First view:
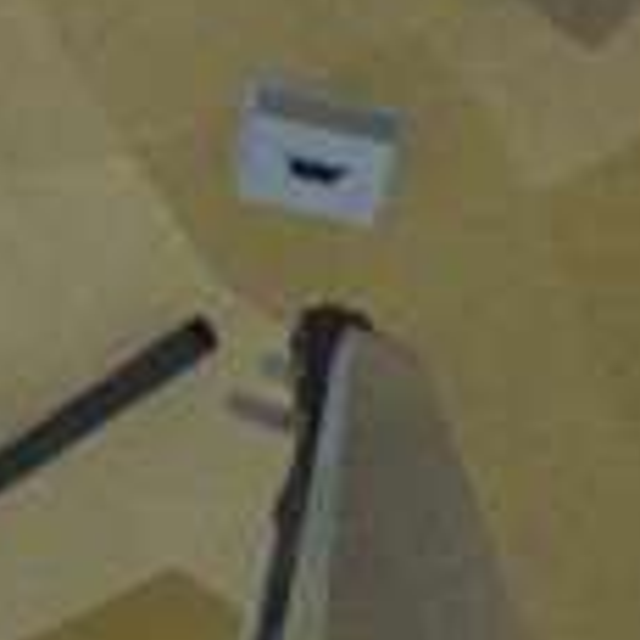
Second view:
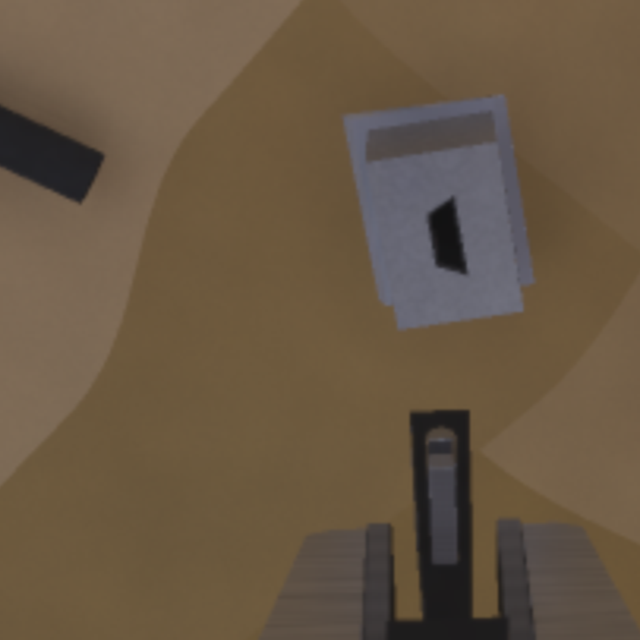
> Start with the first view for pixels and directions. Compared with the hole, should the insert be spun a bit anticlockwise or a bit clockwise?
anticlockwise

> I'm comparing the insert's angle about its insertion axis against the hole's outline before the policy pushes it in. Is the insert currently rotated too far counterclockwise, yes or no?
No.

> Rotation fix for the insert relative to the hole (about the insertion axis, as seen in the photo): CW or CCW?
CCW

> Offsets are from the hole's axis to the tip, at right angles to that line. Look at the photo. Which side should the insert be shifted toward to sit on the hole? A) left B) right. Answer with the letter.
A

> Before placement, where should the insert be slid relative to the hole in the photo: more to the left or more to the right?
It should be slid more to the left.

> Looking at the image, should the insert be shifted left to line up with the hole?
Yes

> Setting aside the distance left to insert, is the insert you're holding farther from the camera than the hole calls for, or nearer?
Farther

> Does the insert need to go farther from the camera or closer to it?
Closer to the camera, by 3.1 mm.
